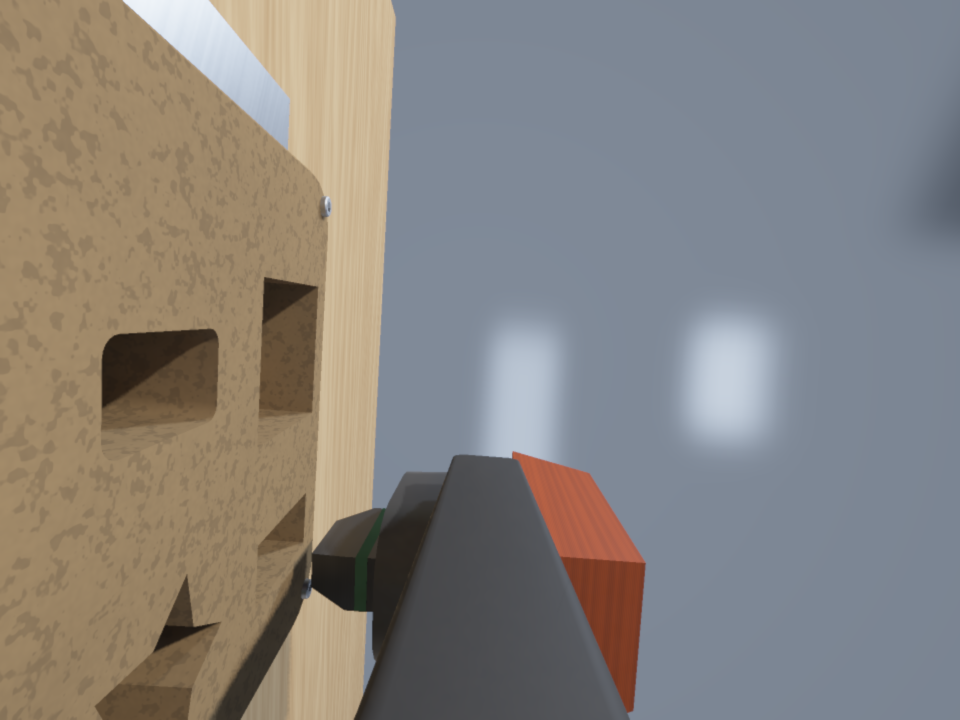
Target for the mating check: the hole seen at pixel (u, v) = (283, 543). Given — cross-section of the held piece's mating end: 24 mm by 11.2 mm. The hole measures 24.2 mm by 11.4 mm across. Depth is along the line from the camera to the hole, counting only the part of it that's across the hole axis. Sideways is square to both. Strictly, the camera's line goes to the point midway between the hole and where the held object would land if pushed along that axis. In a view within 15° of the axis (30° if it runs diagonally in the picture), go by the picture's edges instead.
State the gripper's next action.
Swing the held piece's back end 3° further from the camera, pivoting on its tip. Shift the held piece 1 mm toward the top of the picture and 14 mm nearer to the camera. Then push it straight in.
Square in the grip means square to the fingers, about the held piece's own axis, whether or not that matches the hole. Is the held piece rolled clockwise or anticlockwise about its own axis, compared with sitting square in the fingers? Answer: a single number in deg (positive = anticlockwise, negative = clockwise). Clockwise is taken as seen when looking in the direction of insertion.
-15
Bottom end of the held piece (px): (324, 551)
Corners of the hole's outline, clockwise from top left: (305, 492), (303, 542), (255, 609), (257, 545)
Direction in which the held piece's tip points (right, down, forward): [-1.00, -0.05, 0.02]
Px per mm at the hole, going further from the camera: 1.6
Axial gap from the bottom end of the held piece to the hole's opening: 5 mm
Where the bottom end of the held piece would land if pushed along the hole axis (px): (303, 550)
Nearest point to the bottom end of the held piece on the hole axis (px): (307, 545)
